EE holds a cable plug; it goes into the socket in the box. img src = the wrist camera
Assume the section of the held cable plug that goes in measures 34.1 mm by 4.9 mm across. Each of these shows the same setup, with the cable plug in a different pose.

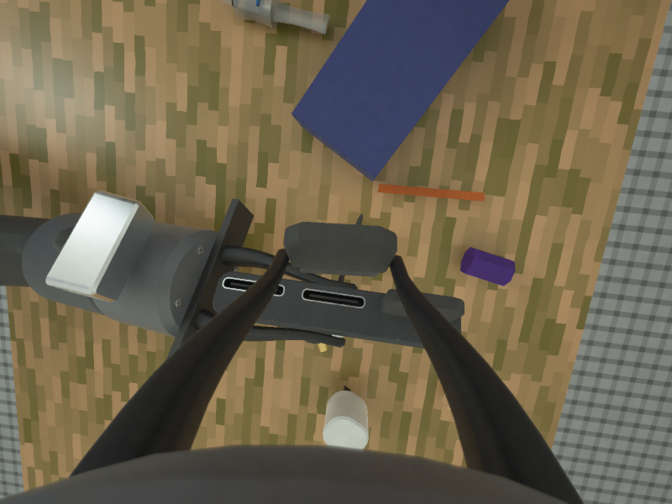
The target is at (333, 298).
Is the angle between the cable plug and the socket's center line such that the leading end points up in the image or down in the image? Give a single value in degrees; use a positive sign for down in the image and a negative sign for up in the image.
0
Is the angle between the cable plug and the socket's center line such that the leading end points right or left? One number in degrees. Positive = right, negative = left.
0
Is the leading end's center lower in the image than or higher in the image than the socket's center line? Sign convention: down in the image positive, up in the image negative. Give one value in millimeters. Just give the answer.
-2.9
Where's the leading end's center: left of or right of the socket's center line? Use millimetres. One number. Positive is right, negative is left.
+2.3
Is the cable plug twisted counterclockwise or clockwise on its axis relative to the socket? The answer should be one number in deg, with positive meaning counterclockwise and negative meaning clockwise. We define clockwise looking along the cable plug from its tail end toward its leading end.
+5
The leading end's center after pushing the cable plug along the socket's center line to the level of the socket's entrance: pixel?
(337, 293)

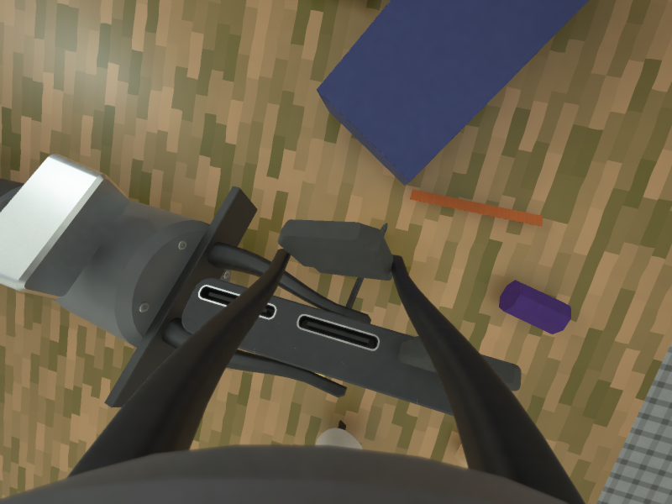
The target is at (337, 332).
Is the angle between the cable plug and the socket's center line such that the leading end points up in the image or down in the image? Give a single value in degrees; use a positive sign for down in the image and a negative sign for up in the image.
+5
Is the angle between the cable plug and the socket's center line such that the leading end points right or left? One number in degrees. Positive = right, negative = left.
+20
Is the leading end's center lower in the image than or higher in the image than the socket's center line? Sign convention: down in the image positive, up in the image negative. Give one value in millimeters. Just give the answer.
-24.6
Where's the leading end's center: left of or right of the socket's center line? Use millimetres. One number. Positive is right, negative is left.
+6.9
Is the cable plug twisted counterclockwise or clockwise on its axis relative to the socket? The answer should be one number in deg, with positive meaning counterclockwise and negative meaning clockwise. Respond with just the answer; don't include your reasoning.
+3
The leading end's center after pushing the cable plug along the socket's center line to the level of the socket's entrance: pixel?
(352, 276)

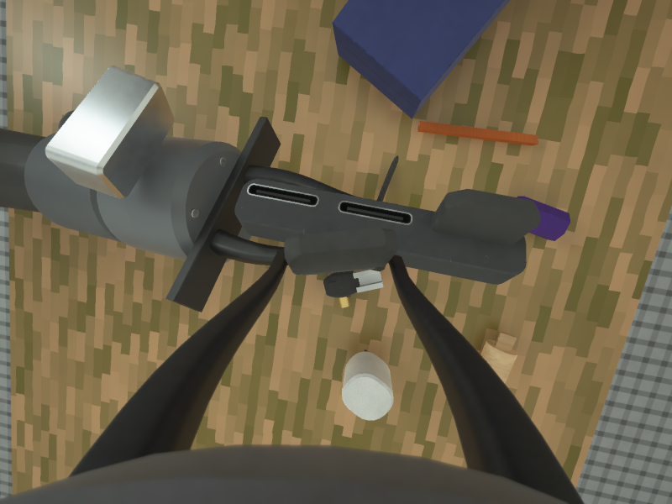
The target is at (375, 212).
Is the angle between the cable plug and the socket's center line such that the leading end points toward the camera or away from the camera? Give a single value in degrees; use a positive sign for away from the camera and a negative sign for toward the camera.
+7
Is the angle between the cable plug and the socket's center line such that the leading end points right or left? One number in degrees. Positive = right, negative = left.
-2
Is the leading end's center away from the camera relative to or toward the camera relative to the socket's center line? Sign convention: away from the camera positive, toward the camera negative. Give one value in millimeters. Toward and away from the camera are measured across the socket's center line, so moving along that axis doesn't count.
-31.5
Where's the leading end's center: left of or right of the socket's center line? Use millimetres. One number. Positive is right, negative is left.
-12.1
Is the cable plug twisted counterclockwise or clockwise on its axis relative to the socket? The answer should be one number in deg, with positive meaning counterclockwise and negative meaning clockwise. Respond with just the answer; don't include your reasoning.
+18
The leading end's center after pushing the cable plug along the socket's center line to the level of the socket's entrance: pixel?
(338, 268)

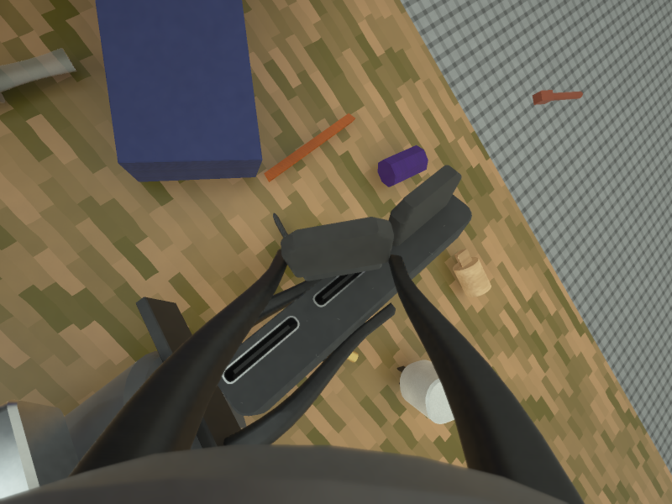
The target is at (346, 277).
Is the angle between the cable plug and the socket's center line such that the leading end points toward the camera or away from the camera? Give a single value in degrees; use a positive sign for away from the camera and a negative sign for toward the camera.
+4
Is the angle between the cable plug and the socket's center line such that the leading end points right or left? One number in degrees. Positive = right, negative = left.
+4
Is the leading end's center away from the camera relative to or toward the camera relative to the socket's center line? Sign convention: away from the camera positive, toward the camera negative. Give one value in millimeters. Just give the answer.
+1.8
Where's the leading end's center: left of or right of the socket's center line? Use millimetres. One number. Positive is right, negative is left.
-2.0
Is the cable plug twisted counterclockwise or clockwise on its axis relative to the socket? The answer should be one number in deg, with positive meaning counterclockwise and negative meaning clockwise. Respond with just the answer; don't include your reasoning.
-33
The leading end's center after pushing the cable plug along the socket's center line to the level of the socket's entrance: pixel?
(342, 273)
